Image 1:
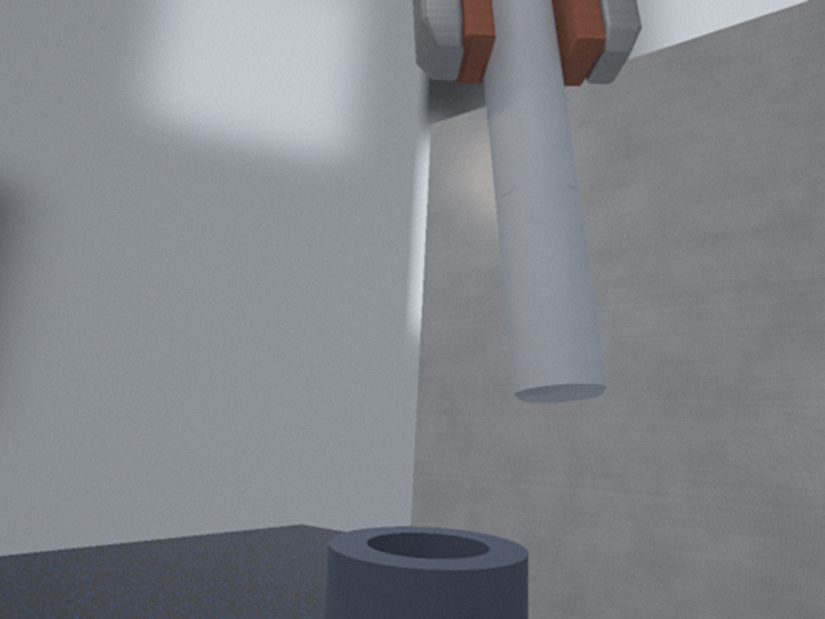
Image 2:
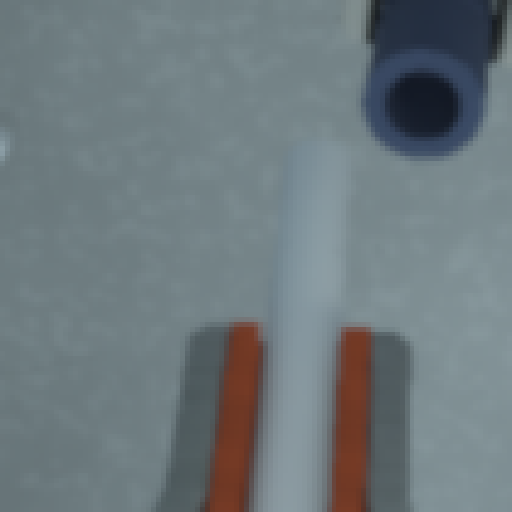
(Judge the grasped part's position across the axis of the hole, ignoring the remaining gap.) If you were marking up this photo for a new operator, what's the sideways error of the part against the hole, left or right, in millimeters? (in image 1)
Right, 8.6 mm
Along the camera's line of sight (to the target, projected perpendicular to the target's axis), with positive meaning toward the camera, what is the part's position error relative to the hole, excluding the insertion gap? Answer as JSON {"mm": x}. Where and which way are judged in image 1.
{"mm": -4.1}
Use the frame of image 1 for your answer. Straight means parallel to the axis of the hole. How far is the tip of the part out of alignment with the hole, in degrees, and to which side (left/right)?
6 degrees, right
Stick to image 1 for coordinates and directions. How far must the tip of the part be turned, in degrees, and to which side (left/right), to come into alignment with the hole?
6 degrees, left
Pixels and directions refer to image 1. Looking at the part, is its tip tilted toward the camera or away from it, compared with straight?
toward
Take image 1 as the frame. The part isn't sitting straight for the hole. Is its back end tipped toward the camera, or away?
Away
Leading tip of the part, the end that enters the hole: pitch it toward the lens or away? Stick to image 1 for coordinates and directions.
Away
